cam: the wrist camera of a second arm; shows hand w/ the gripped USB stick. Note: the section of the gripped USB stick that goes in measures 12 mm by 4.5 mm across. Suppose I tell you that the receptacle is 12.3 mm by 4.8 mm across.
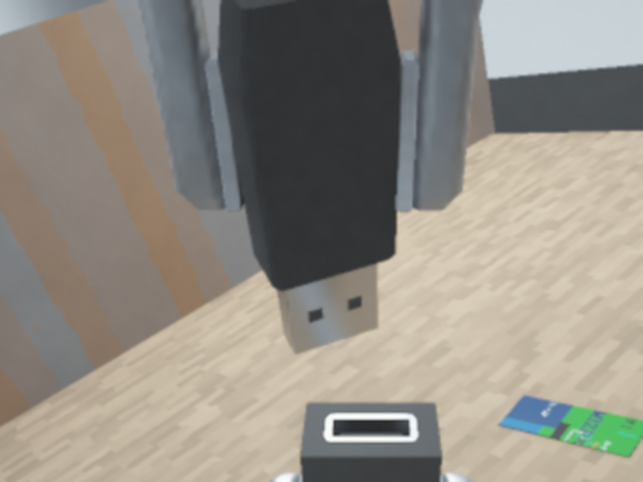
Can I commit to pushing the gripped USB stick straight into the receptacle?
No. Tilt the gripped USB stick's tail end 12° away from the camera, pivoting on its leading end. Turn it 24° clockwise, as seen from its tail end. Shift the gripped USB stick 5.4 mm right and 2.1 mm away from the camera. Then guide it straight in.

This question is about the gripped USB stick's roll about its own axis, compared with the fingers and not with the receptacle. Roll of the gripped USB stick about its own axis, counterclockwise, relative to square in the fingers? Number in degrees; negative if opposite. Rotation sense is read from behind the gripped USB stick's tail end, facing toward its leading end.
24

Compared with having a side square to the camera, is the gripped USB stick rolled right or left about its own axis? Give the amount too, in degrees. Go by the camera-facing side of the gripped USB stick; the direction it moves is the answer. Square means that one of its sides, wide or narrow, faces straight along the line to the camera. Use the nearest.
19° right

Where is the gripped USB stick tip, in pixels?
[331, 332]

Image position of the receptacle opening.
[371, 427]

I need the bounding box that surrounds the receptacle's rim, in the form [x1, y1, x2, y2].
[330, 418, 411, 437]

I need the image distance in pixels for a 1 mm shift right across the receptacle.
6.5

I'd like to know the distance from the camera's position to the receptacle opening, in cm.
10.0 cm

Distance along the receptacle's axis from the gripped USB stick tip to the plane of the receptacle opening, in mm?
18.2 mm

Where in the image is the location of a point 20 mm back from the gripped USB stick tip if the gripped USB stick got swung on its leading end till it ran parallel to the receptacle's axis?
[324, 177]

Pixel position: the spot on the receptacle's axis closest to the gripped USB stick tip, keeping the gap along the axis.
[371, 323]

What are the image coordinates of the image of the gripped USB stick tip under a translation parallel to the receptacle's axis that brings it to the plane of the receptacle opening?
[336, 437]
